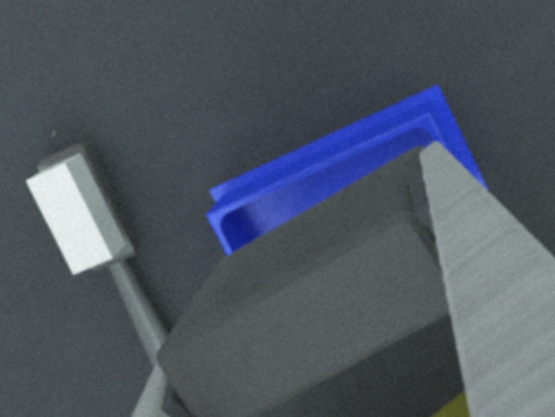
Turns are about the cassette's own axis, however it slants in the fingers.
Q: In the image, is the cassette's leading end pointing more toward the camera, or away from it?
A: Away
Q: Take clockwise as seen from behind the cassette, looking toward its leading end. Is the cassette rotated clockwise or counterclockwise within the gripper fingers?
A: Clockwise
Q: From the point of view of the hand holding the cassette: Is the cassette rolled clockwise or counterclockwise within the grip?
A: Clockwise
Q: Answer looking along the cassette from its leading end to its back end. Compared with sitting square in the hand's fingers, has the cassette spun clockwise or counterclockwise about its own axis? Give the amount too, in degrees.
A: 8° counterclockwise
